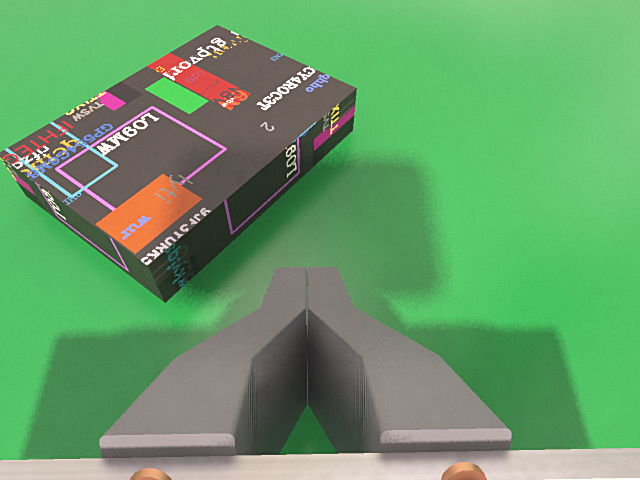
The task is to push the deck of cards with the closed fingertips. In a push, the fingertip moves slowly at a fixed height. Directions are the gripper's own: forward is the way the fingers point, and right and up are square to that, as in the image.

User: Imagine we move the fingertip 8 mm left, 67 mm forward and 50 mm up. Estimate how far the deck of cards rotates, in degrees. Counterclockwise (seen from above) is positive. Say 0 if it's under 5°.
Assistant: 29

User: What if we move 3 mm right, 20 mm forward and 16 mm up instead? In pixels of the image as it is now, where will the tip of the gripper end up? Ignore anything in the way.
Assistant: [316, 228]
